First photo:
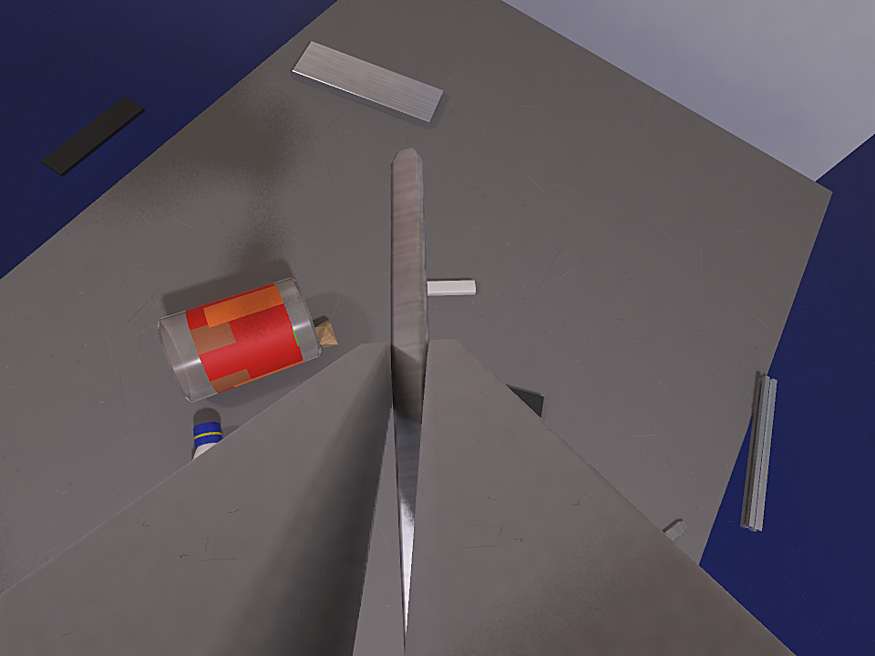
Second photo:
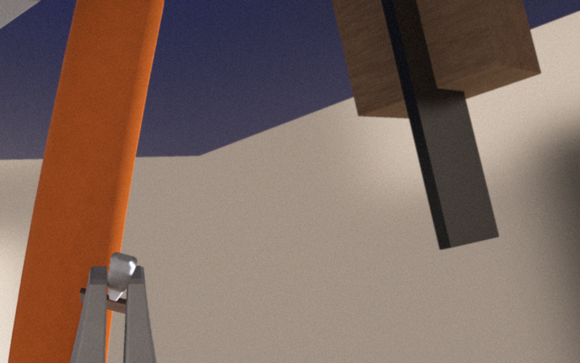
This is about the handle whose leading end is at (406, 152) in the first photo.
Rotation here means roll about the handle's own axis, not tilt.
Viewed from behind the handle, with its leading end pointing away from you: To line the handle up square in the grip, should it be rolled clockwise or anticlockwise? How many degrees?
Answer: 16.1° clockwise
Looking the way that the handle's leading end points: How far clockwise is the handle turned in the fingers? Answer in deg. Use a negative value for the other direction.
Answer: -16.1
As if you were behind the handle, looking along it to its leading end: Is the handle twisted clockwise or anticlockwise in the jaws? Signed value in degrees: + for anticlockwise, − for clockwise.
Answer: 16.1
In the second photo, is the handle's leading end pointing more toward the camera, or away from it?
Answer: toward
